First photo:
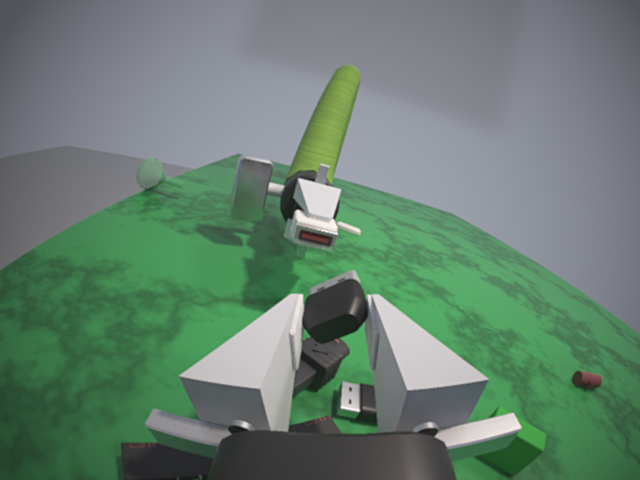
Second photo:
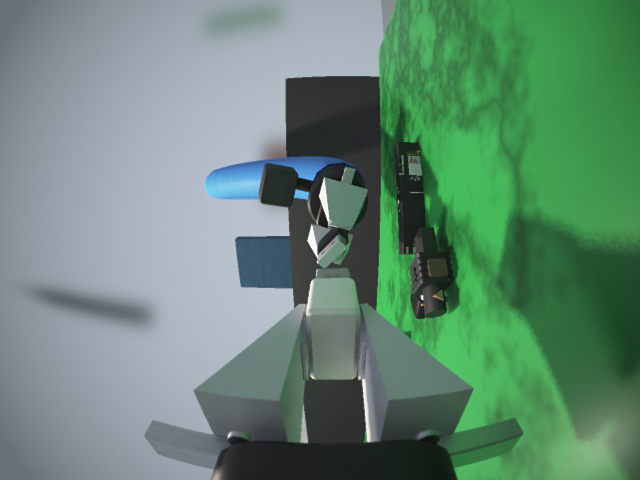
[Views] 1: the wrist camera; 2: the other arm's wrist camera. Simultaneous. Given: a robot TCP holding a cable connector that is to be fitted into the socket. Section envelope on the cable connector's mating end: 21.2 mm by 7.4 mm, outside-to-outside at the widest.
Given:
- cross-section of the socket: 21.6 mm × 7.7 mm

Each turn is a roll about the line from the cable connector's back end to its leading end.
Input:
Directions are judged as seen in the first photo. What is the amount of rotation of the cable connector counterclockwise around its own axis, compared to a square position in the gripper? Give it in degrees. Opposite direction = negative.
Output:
27
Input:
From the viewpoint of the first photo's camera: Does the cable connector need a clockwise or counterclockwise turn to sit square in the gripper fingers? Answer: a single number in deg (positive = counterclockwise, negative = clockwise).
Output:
-27
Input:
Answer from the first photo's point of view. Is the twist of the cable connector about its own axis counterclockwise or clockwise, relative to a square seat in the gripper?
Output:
Counterclockwise
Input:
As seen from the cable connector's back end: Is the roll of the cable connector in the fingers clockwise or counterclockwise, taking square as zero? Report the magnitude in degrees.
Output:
Counterclockwise, 27°
